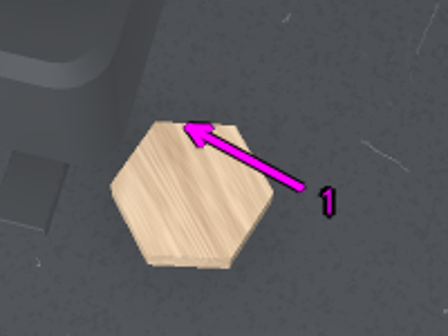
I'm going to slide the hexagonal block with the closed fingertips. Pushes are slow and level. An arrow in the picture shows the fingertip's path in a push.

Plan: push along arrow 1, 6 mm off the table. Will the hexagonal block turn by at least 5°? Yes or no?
Yes
